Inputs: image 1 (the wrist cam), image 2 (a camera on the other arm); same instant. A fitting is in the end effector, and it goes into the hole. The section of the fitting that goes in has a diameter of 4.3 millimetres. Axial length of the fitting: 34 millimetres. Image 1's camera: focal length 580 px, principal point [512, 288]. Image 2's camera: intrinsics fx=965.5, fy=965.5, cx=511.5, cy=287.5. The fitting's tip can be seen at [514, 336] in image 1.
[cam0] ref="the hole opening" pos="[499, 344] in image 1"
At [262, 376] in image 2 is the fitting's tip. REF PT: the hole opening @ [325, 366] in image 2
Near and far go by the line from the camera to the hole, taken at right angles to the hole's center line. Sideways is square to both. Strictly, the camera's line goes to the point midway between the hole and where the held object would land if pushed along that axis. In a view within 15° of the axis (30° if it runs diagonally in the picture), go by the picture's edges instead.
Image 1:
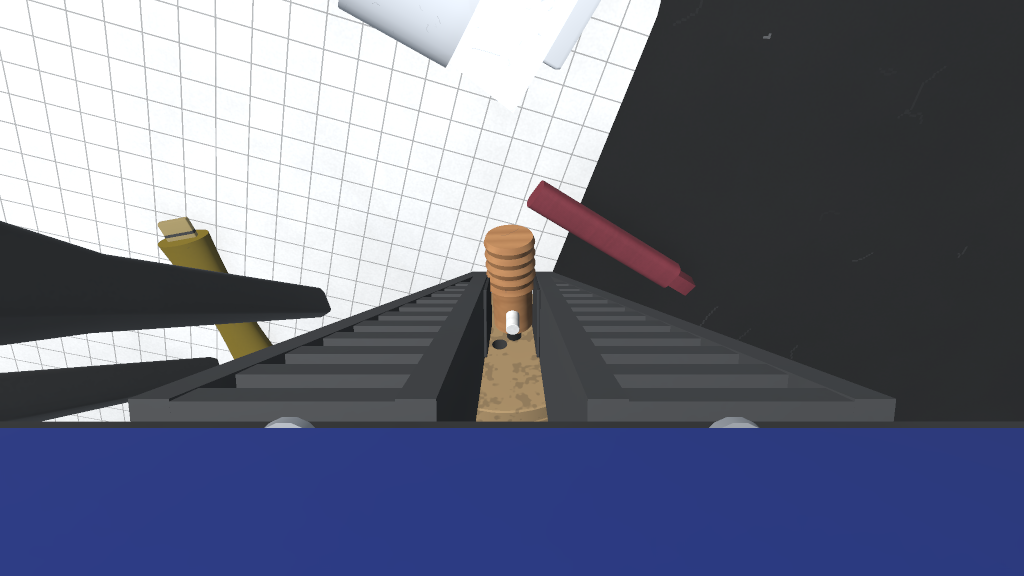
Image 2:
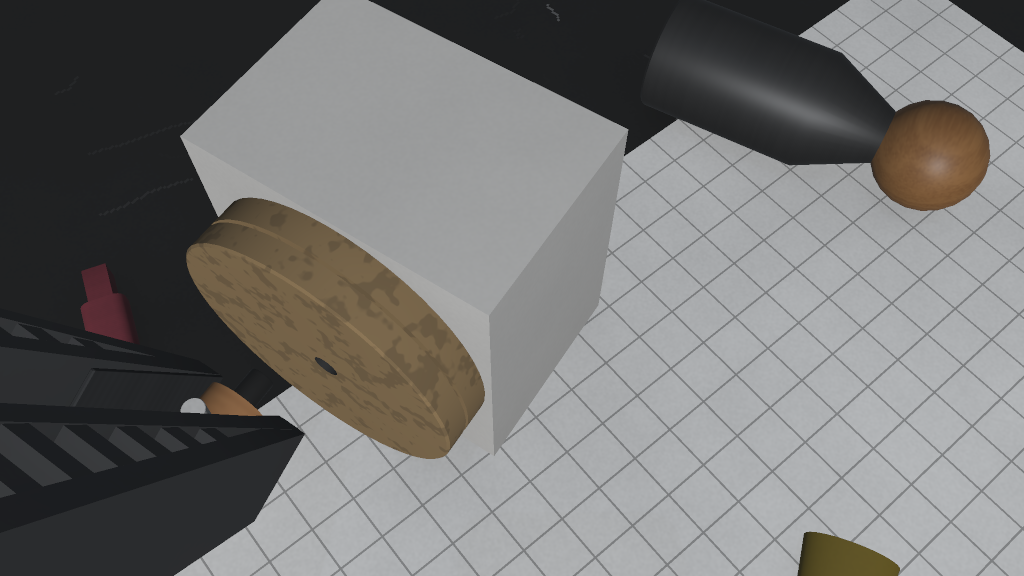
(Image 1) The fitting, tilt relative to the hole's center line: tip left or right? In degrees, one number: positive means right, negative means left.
1
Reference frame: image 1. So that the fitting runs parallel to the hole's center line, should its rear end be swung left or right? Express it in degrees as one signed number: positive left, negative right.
-1
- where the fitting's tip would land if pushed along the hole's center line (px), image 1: [514, 358]
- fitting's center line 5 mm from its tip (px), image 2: [242, 401]
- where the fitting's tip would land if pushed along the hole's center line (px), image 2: [297, 336]
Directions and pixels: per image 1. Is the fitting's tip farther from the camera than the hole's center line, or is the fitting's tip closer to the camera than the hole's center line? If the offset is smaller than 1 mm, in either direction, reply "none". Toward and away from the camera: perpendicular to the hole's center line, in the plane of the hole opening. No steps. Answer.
closer
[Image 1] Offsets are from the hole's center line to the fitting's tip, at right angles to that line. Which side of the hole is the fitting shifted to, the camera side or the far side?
The camera side, 6.3 mm.
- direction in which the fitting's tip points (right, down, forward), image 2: [0.53, -0.72, 0.45]
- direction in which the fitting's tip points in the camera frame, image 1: [0.04, 0.79, 0.61]
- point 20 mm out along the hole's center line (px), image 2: [246, 463]
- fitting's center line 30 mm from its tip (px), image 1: [509, 248]
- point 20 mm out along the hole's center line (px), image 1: [497, 291]
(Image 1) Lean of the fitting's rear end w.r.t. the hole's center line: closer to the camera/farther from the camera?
closer
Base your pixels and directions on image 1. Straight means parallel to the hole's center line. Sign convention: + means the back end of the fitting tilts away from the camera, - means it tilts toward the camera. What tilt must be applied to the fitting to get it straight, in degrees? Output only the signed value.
+2
